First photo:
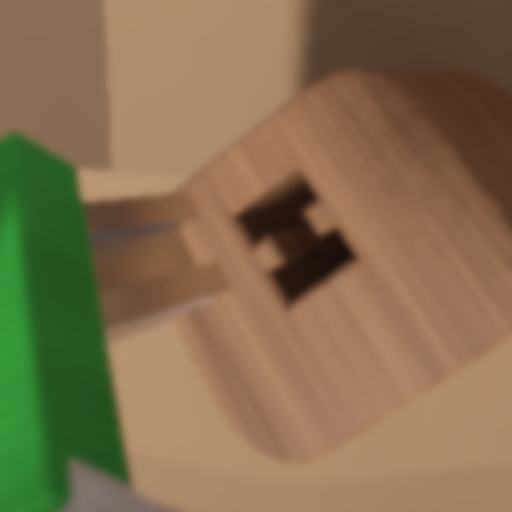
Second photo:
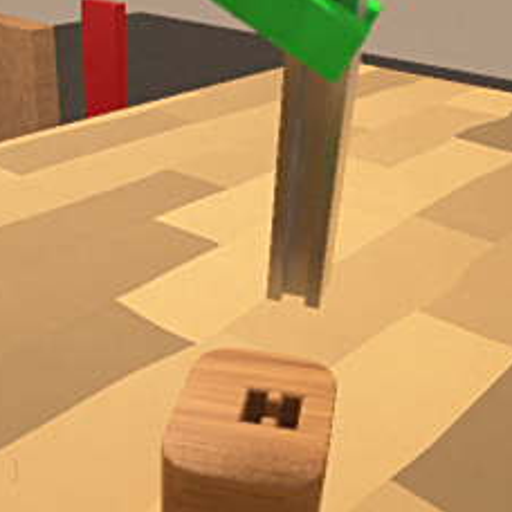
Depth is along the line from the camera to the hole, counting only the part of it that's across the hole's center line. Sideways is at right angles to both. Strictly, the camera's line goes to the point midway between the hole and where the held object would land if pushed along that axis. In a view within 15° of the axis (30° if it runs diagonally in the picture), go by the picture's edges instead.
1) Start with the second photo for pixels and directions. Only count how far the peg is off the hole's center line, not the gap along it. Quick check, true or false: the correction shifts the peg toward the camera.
True
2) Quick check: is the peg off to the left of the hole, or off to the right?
It's off to the right.
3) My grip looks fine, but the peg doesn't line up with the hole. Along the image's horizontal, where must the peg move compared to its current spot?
To the left of it.
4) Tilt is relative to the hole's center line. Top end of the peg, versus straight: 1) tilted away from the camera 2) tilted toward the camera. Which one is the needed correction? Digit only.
1
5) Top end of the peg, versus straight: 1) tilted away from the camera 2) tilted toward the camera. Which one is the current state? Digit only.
2
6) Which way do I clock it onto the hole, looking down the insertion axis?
Counterclockwise
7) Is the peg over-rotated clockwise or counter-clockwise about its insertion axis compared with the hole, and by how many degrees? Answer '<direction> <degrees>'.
clockwise 6.6
